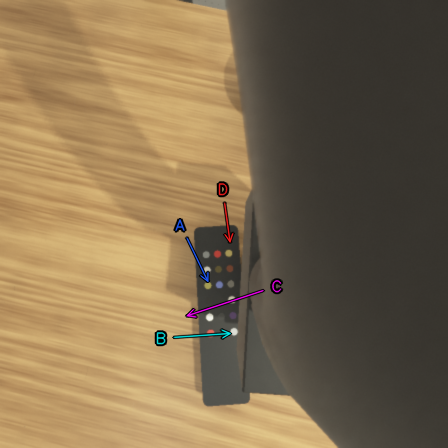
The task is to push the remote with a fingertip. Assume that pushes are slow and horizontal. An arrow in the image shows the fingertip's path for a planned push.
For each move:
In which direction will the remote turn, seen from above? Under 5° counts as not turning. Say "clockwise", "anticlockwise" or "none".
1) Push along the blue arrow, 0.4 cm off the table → clockwise
